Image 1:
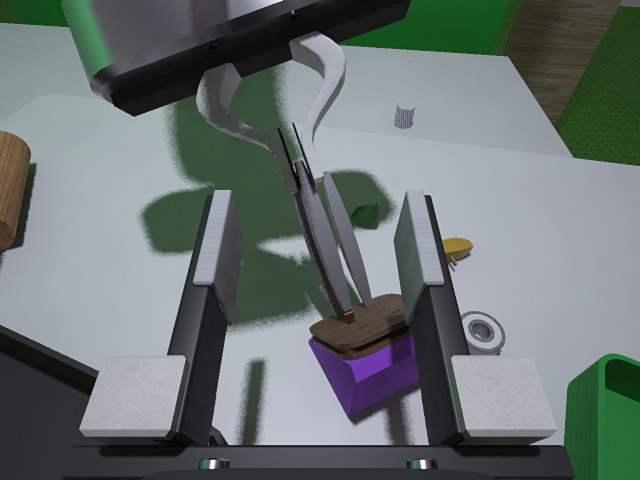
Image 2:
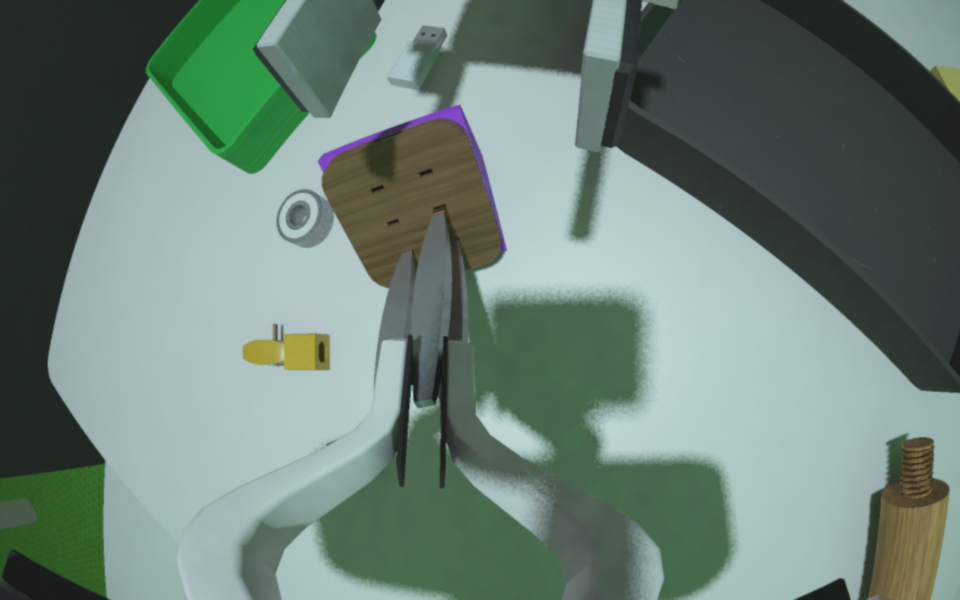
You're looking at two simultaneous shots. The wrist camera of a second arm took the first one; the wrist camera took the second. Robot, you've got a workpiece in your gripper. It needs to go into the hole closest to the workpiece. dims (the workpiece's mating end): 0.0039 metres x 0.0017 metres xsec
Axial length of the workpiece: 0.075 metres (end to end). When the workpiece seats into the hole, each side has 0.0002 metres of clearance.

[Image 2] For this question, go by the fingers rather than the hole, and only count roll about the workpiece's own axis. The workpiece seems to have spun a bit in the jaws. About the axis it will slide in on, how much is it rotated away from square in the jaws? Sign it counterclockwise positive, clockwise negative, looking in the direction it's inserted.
22°

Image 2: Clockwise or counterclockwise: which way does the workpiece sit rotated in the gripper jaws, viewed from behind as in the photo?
Counterclockwise
